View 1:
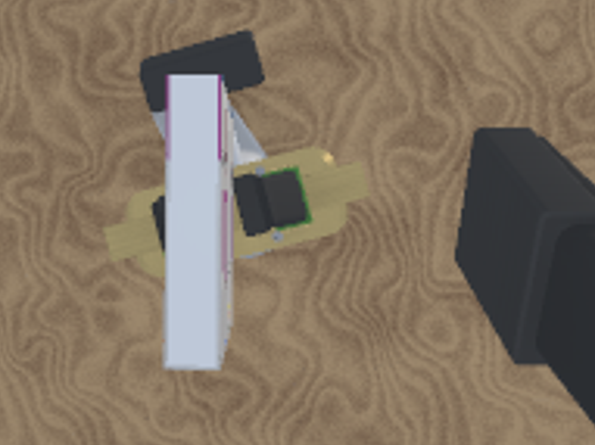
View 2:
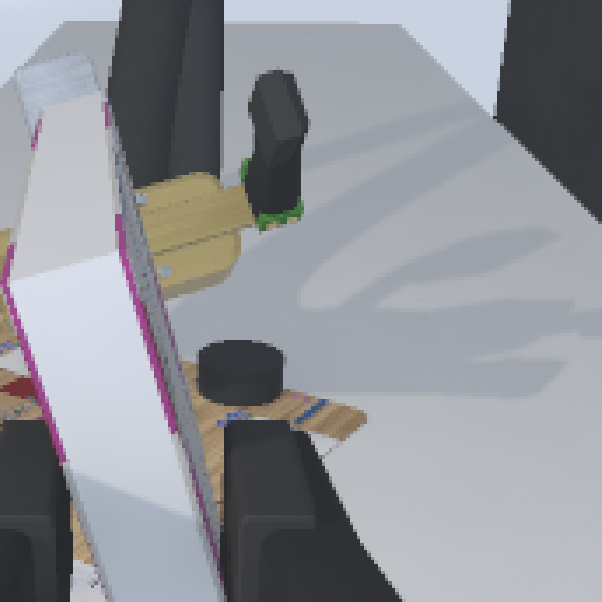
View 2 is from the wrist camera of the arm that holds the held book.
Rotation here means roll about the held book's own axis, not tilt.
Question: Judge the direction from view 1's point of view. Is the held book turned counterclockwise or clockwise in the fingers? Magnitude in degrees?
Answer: 15° clockwise

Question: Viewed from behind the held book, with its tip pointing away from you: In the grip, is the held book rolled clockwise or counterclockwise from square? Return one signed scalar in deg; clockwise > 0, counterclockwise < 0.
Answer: -15

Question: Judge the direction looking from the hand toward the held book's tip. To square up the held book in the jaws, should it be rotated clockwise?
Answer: Yes

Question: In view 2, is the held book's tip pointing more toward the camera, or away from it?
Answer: Away

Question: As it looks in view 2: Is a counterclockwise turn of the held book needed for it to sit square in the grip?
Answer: No

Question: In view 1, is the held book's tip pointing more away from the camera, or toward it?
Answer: Toward
